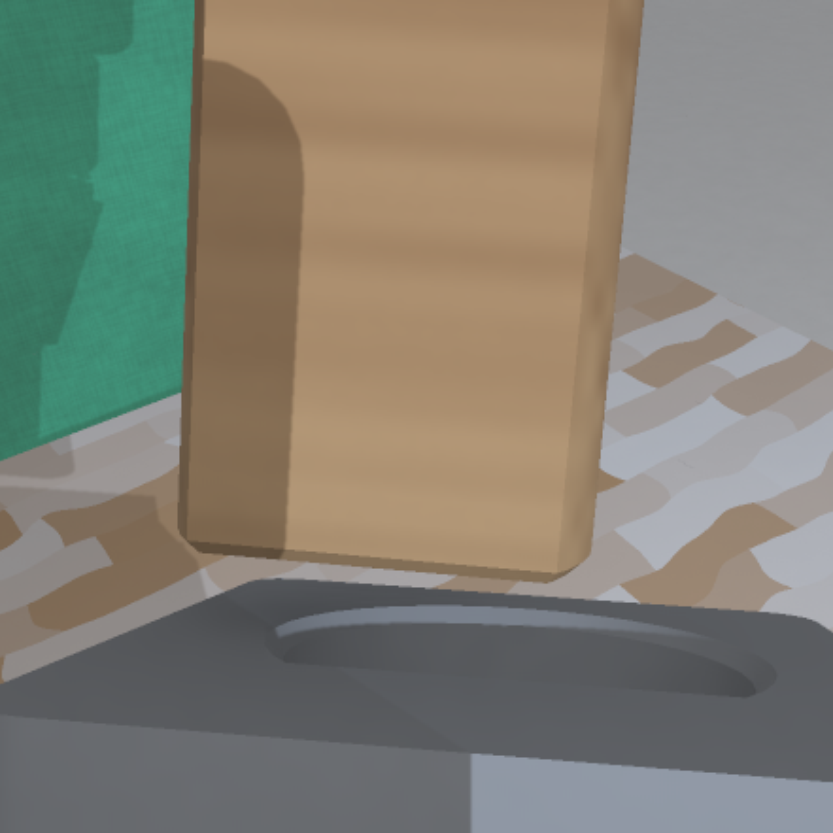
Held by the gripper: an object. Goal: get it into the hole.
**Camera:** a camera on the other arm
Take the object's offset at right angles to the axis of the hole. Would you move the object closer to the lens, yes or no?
Yes
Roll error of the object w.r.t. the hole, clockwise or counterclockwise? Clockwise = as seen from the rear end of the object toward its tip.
counterclockwise
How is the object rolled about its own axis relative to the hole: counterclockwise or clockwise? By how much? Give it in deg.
counterclockwise, 1.7°
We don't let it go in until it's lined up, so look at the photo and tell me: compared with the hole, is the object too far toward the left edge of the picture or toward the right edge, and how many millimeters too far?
Toward the left edge, 8.0 mm
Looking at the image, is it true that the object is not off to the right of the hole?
Yes
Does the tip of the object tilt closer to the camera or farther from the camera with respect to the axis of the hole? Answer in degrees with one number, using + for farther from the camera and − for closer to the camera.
8.5
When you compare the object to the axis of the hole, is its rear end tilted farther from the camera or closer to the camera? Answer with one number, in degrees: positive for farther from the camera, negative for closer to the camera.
-8.5
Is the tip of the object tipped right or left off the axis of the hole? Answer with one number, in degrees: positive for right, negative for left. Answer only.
-0.7
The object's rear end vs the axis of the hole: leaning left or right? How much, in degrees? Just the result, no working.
right, 0.7°
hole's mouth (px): (519, 646)
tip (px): (388, 541)
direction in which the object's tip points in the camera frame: [-0.08, 0.99, 0.15]
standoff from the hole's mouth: 4.7 mm
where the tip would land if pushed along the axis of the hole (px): (383, 618)
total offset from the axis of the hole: 10.3 mm
